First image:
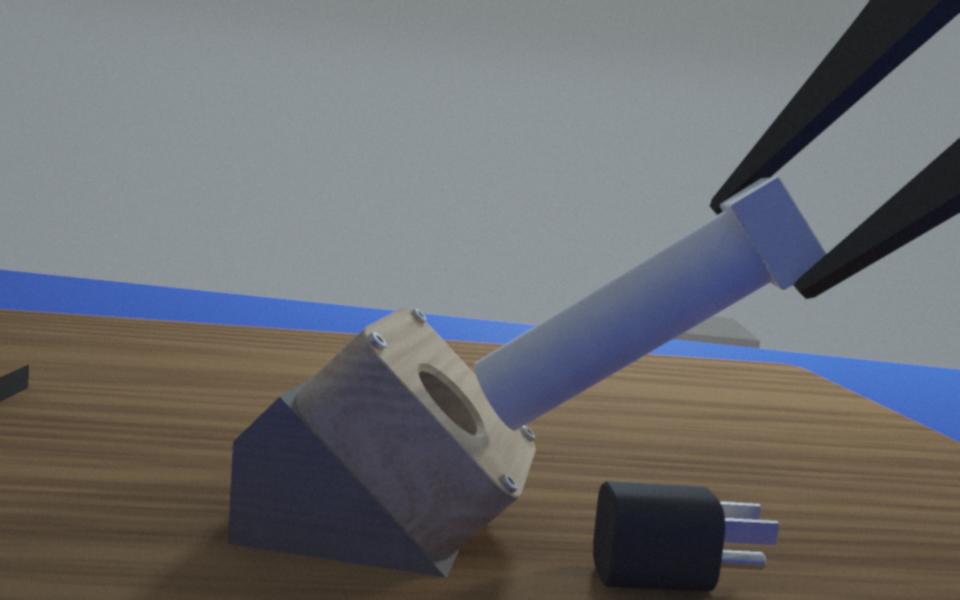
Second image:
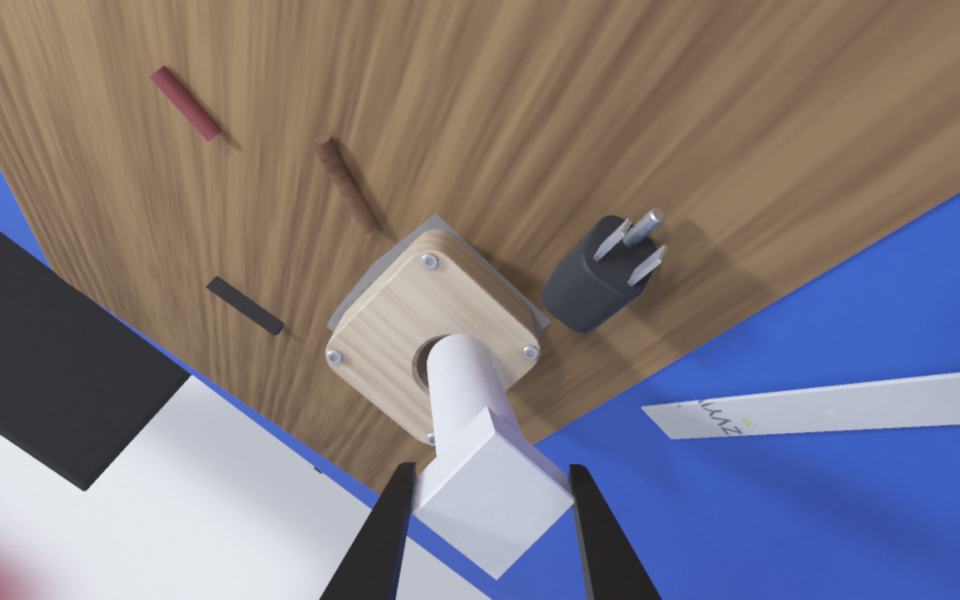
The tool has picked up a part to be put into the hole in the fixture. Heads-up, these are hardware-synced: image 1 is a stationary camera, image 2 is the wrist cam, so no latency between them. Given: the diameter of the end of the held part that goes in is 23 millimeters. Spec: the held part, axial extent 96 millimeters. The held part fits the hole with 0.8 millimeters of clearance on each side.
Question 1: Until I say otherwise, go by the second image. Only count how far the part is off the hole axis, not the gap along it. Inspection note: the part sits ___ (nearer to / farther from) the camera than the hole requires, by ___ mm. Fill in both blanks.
Nearer to, 7 mm

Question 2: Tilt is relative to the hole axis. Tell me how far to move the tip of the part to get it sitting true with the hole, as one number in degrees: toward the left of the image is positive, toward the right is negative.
-7°

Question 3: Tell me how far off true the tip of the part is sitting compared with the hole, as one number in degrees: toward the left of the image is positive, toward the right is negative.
7°

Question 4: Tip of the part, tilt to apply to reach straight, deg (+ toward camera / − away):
9°

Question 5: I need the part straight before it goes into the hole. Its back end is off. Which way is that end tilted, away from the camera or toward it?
Toward the camera.

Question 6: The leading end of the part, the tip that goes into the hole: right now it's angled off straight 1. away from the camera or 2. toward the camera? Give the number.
1

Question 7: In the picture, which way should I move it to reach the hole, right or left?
left
